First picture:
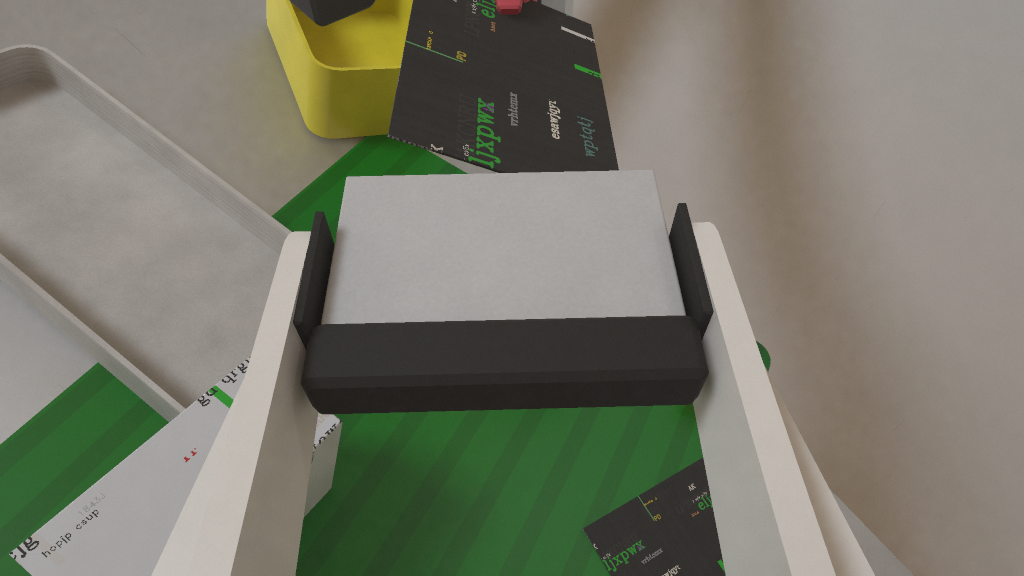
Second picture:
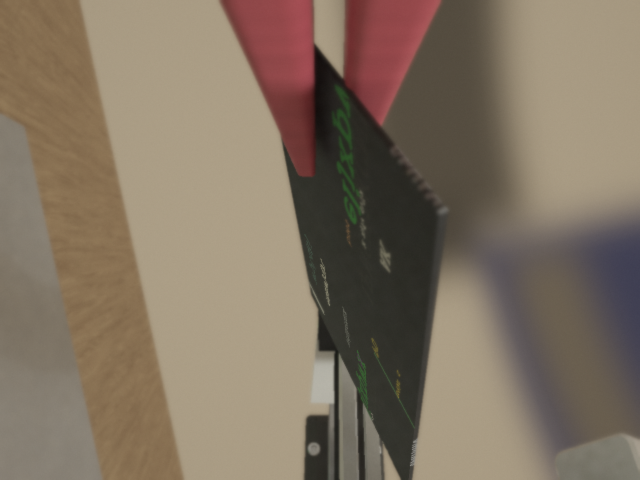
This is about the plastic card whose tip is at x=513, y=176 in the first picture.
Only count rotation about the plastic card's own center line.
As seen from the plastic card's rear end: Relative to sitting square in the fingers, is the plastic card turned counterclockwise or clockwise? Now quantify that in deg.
23.1° counterclockwise
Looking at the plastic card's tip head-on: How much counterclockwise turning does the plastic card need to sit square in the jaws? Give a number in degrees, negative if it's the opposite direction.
23.1
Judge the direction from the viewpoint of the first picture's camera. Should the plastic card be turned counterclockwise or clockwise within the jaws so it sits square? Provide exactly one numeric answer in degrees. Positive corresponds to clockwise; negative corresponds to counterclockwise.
-23.1
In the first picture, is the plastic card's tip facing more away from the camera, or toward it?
Toward
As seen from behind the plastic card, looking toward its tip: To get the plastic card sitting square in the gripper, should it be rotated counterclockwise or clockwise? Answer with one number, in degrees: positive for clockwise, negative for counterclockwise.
23.1
